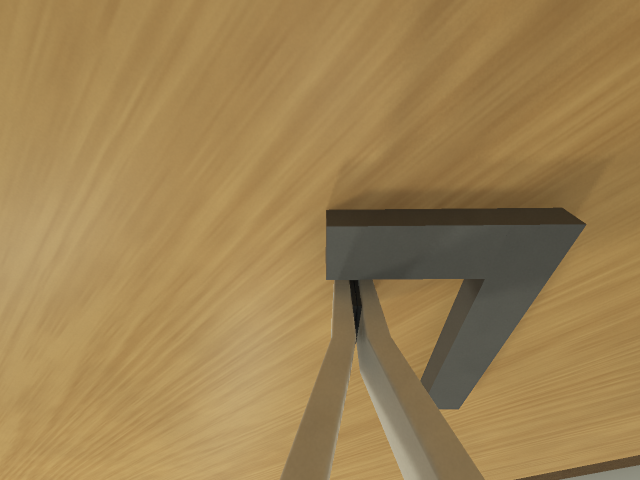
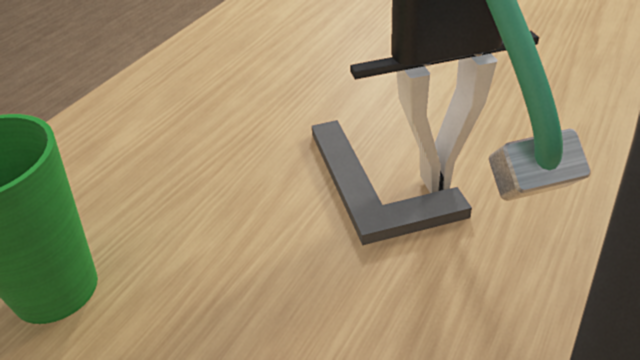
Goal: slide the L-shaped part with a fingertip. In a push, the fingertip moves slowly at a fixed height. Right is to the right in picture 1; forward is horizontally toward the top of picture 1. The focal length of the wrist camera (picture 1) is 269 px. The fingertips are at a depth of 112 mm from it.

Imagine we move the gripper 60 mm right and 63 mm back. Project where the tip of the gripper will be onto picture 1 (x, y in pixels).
[450, 373]

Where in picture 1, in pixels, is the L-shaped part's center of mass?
[456, 314]

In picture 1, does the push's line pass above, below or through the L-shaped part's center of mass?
Below it

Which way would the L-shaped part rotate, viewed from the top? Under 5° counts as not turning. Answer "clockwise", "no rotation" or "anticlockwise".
anticlockwise
